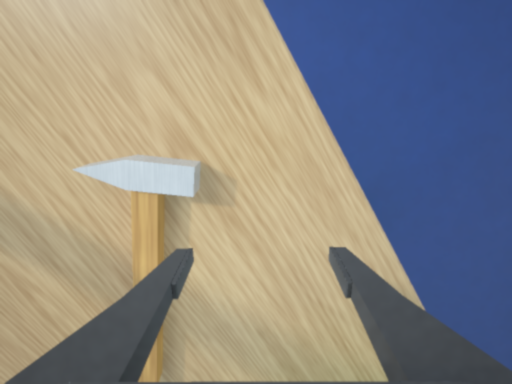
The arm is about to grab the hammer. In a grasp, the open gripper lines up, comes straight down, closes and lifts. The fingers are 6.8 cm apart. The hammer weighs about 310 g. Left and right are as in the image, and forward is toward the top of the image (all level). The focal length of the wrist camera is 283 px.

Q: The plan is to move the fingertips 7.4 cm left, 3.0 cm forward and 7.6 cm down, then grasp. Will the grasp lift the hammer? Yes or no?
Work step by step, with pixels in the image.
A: Open fingertips: (114, 165) and (206, 163)
Their height above the table: 1.5 cm
Way in: a finger hits the hammer at (108, 162).
Answer: No

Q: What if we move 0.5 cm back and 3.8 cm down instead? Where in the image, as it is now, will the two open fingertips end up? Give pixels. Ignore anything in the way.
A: (207, 231) and (314, 230)

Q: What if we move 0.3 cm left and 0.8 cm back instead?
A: (189, 268) and (322, 267)

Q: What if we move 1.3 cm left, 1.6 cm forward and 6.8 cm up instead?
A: (82, 330) and (344, 329)

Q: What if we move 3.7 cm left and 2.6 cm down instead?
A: (141, 232) and (256, 231)
